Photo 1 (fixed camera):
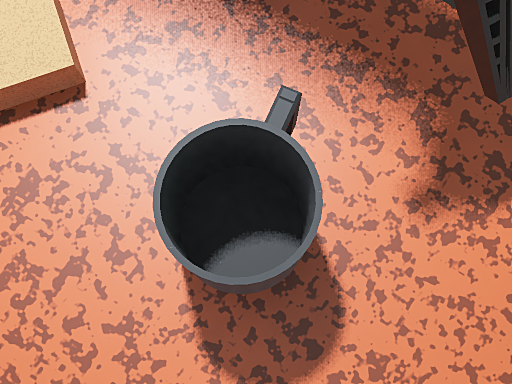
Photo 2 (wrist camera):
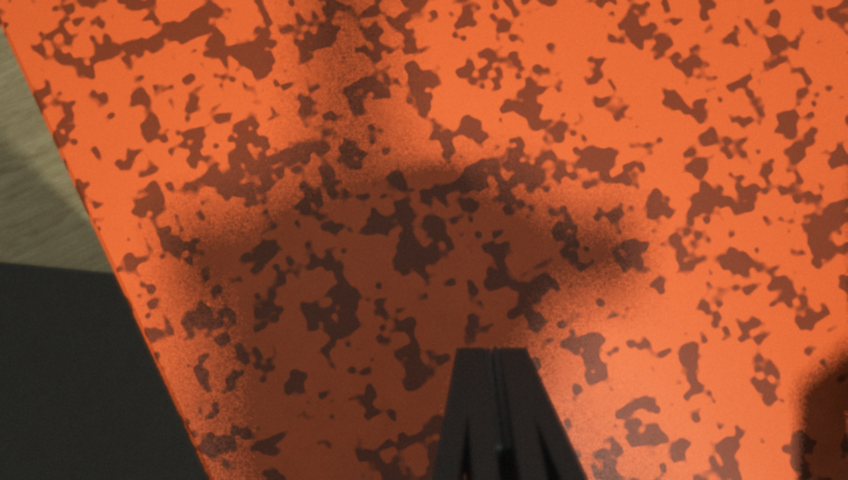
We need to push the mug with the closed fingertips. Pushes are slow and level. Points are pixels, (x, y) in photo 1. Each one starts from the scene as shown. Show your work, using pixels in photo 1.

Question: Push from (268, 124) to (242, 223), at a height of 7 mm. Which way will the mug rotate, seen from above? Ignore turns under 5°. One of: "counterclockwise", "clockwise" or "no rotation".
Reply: Center of mass: (244, 207)
The line of the push goes through the center of mass.
That leaves almost no lever to turn it.
Answer: no rotation

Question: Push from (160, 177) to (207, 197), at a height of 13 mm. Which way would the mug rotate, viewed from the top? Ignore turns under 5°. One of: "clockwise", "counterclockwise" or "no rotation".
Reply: Center of mass: (244, 207)
The line of the push goes through the center of mass.
That leaves almost no lever to turn it.
Answer: no rotation

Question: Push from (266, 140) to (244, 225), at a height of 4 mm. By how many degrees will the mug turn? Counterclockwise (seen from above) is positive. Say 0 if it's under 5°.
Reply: Center of mass: (244, 207)
The line of the push goes through the center of mass.
That leaves almost no lever to turn it.
Answer: 0
